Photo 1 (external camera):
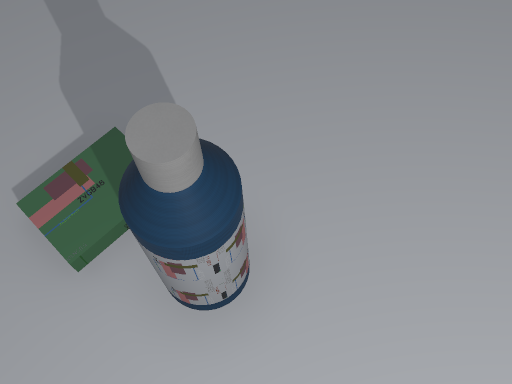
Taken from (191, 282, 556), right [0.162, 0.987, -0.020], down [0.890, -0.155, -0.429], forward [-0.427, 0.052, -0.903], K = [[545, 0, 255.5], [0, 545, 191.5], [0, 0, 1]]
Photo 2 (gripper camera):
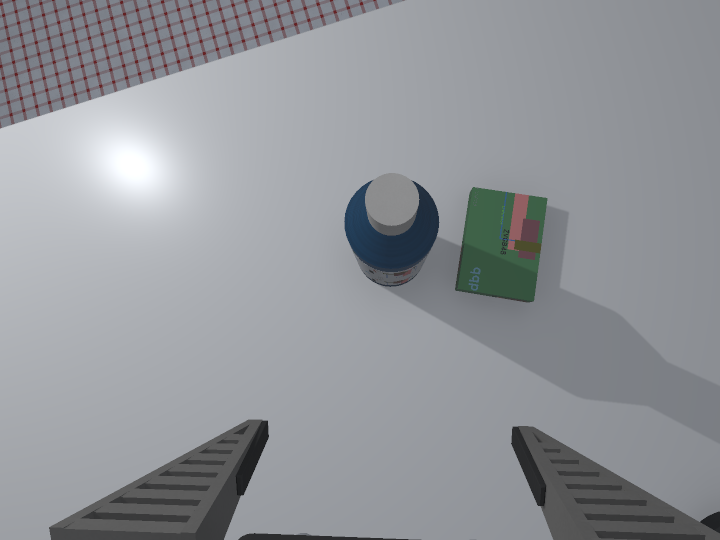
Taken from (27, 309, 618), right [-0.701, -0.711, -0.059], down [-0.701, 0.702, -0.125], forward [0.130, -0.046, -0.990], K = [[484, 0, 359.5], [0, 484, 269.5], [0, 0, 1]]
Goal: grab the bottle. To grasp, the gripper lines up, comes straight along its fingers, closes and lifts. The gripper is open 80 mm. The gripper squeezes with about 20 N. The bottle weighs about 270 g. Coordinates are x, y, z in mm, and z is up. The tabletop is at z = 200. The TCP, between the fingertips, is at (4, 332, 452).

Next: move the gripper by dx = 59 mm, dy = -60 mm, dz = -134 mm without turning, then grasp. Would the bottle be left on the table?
Yes

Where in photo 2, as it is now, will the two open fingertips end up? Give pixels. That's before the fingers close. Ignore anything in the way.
(326, 249) and (453, 249)

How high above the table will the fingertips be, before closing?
118 mm
